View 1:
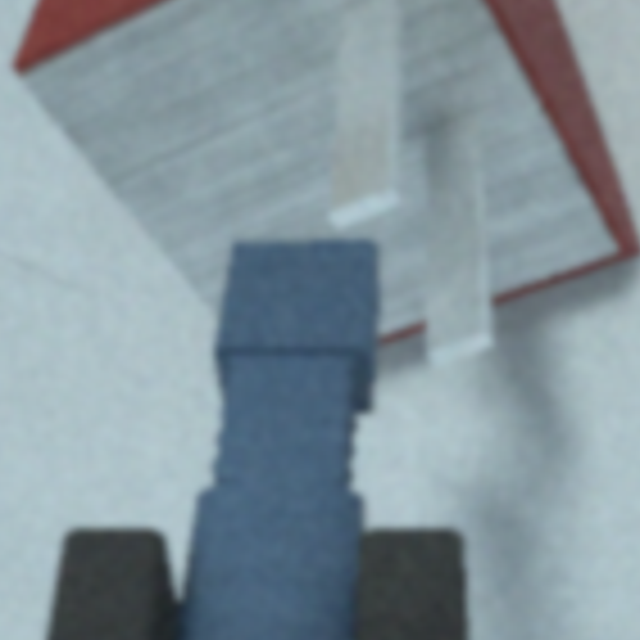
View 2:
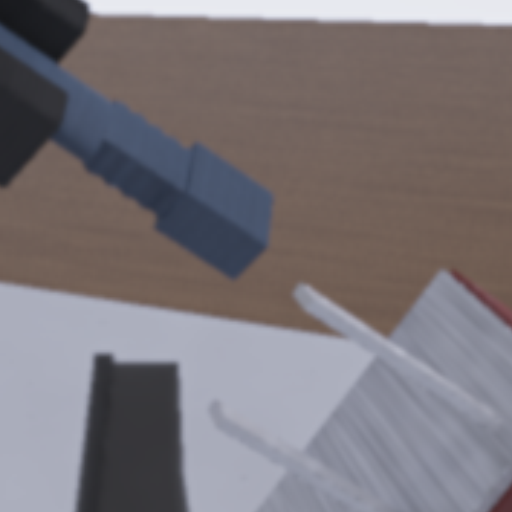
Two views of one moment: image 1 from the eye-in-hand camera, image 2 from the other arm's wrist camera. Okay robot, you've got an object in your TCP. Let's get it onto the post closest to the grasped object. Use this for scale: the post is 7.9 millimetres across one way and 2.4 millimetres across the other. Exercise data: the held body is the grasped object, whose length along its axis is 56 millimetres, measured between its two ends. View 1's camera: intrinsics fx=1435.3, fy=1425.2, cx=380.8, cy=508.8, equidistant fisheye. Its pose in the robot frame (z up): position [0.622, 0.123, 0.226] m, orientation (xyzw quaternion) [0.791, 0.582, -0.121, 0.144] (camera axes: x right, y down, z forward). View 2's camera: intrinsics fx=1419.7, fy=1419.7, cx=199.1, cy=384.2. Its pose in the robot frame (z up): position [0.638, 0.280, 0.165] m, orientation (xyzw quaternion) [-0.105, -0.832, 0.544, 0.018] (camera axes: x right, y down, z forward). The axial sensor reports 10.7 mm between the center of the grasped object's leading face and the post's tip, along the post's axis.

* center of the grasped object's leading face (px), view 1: [307, 271]
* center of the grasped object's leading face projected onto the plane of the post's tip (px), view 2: [306, 272]
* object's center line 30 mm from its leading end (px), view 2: [97, 131]
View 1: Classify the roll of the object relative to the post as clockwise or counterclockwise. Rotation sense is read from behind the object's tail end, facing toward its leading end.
clockwise
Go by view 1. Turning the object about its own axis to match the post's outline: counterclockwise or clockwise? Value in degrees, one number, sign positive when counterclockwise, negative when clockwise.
25
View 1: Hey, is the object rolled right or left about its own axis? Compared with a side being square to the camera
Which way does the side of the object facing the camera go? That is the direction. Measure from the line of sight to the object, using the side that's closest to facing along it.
left
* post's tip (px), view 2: [303, 295]
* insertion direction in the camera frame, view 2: [0.79, 0.48, 0.38]
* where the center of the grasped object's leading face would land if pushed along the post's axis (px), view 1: [313, 205]
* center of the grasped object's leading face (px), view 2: [254, 237]
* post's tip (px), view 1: [364, 208]
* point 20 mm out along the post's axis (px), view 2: [203, 229]
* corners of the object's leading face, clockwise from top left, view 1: [231, 238], [377, 237], [381, 303], [241, 303]
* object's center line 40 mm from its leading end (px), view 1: [269, 597]
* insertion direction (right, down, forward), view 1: [0.02, -0.78, 0.63]
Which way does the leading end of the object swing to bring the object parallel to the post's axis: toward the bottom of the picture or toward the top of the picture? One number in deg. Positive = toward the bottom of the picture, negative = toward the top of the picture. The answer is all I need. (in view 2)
0
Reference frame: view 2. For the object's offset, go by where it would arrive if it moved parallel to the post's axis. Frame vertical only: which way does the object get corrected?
Toward the bottom
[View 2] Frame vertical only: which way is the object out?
Toward the top
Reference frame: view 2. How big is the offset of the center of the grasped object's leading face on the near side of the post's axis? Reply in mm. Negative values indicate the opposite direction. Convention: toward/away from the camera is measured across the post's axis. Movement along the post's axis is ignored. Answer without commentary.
-4.3
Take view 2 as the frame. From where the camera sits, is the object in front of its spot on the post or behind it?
behind
